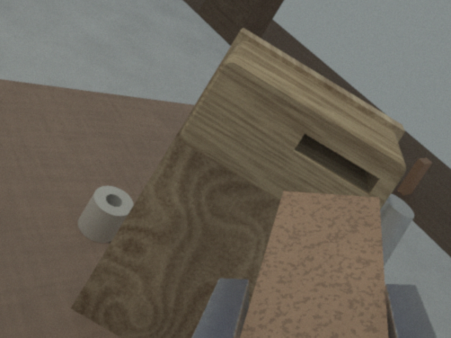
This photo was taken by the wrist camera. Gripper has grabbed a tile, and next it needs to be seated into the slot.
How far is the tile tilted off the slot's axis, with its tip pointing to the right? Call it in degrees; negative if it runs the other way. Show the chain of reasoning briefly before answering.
Tip at (330, 202)
50 mm back along its center line: (320, 295)
If it were straight, that would be at (332, 294)
The difference has a component of 12.5 px to the left
At about 3.53 px/mm, that's 12.5 / 3.53 = 3.5 mm
Its back end leans asin(3.5 / 50) = 4° that way, so its tip points to the right
So: 4

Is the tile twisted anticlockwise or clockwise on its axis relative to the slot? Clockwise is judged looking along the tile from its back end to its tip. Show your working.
Across its tip, its midline runs from (283, 198) to (378, 205)
Matched to the slot, that would run from (290, 176) to (371, 227)
So it's rolled about 31° anticlockwise
So: Anticlockwise
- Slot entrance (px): (336, 164)
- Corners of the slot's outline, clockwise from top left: (304, 133), (379, 179), (368, 195), (294, 150)
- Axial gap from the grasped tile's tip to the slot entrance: 30.2 mm
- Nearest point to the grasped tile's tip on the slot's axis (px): (338, 200)
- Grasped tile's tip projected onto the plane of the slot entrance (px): (330, 166)
